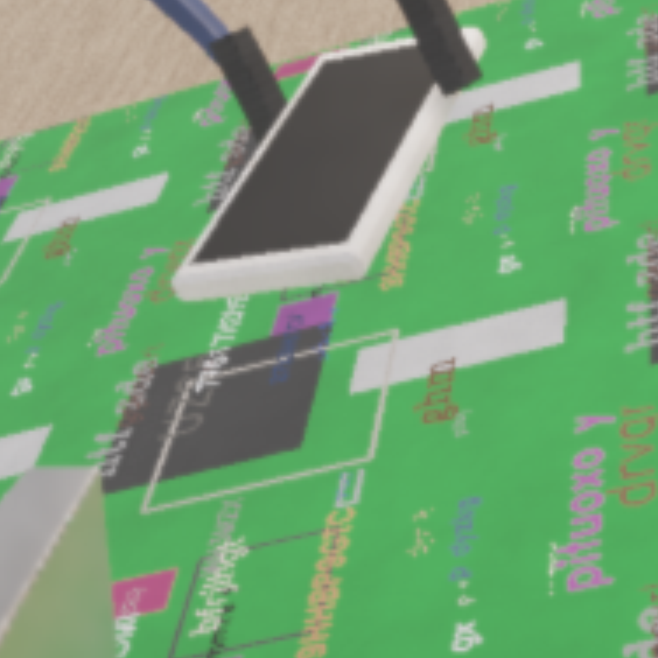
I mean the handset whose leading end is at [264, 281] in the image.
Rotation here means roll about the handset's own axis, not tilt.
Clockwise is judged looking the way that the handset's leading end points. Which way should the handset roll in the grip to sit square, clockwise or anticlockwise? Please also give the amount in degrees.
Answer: 13° clockwise
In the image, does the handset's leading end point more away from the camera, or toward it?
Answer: toward
